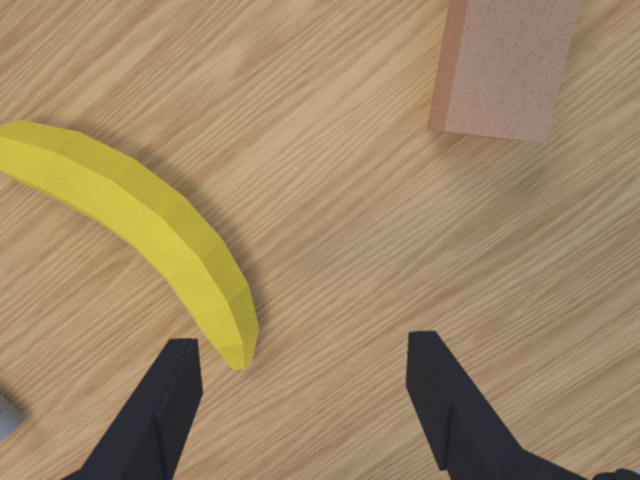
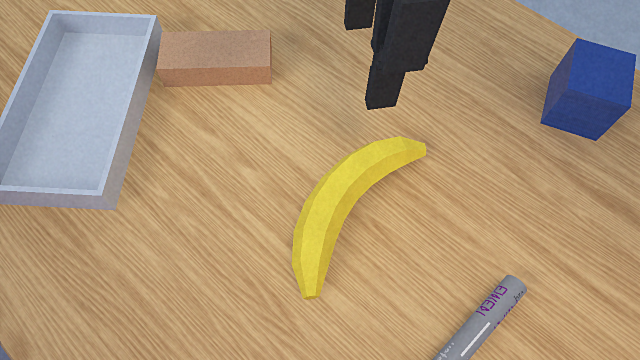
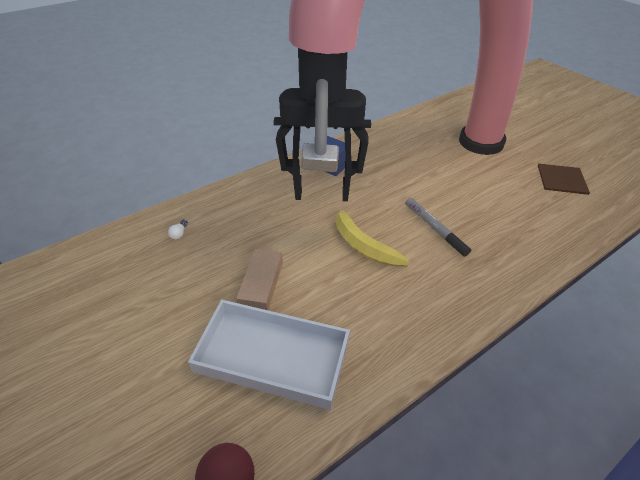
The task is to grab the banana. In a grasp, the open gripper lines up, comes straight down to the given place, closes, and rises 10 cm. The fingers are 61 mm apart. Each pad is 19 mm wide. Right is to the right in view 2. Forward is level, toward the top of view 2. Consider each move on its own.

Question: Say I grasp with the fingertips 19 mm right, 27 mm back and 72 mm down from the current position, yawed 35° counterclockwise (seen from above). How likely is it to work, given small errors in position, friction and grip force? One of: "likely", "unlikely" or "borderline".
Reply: likely

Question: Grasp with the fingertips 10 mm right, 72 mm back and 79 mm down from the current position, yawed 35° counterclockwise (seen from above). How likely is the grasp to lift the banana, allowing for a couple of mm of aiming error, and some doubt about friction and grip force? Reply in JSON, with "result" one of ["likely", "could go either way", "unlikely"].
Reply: {"result": "unlikely"}

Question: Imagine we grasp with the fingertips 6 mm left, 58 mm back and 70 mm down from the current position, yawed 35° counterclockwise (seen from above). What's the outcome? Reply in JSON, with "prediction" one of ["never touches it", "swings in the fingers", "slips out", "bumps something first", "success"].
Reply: {"prediction": "success"}

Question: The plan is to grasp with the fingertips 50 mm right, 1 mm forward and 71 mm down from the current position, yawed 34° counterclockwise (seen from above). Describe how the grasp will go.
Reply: The fingers miss it, and close on air.

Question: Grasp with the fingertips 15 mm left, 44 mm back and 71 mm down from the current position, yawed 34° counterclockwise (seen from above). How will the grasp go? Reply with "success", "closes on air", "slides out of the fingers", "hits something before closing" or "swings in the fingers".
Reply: success

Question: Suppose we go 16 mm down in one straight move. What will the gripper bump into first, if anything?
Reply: Nothing

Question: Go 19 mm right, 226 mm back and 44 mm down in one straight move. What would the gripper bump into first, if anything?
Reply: Nothing

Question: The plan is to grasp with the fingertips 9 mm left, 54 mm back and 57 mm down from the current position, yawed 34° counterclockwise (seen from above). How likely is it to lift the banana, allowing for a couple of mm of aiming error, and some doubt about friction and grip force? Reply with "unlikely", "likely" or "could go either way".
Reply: could go either way

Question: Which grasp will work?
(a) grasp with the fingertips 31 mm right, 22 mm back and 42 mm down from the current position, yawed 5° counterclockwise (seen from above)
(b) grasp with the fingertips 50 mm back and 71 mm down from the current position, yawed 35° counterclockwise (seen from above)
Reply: (b)

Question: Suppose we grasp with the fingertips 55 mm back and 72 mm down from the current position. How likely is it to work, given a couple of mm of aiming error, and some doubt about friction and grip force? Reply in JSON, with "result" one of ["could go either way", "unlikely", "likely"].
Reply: {"result": "likely"}
